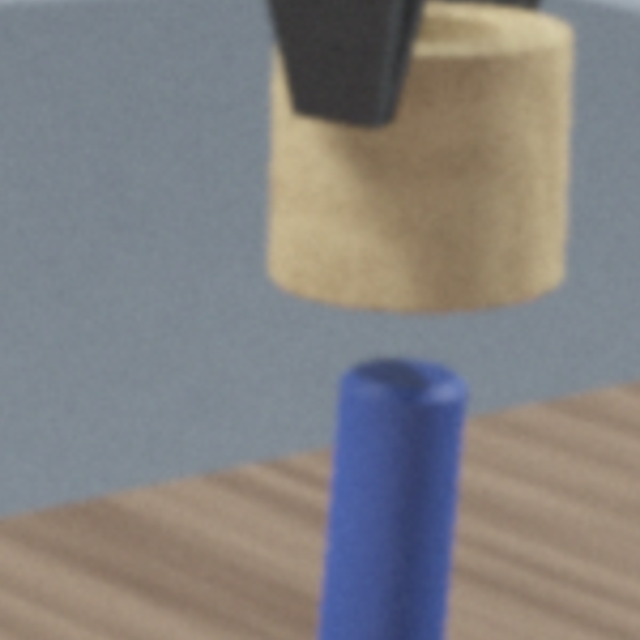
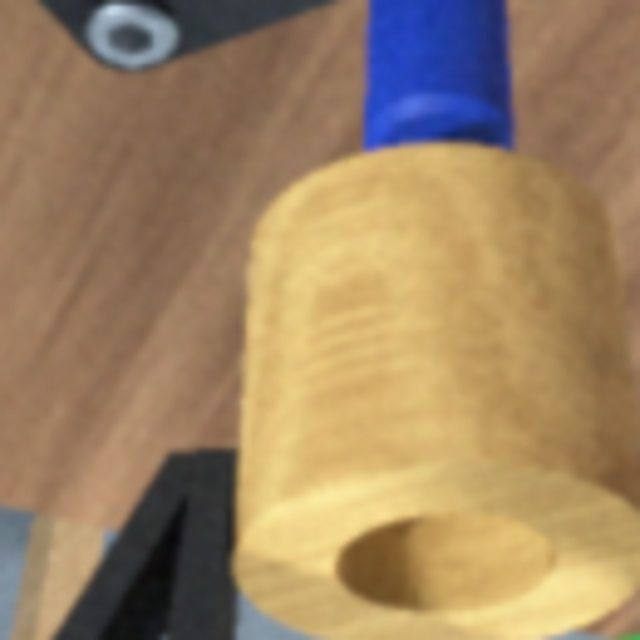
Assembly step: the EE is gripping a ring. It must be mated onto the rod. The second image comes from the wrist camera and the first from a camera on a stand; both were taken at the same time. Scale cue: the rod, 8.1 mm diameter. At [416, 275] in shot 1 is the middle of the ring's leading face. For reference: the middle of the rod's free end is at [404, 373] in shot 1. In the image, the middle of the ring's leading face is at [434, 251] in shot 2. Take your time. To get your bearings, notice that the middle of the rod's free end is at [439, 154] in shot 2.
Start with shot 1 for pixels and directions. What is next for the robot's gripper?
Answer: Swing the ring's back end 3° right, pivoting on its leading end. Then guide it straight on.
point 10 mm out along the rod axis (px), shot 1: [418, 218]
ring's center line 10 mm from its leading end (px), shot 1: [421, 120]
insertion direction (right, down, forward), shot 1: [-0.10, 0.99, 0.12]
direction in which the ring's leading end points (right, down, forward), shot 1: [-0.05, 0.99, 0.13]
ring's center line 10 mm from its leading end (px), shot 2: [441, 438]
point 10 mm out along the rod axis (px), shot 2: [441, 316]
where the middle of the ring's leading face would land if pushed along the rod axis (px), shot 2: [433, 152]
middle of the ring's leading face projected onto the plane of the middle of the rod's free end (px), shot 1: [408, 372]
